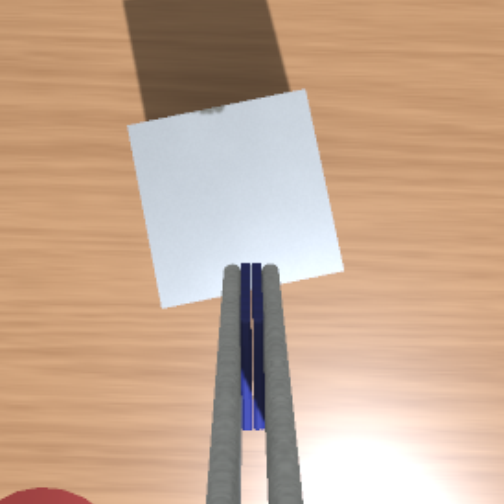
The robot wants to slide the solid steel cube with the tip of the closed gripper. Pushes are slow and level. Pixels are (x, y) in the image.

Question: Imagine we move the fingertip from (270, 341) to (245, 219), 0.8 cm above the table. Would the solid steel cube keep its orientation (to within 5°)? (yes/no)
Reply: yes
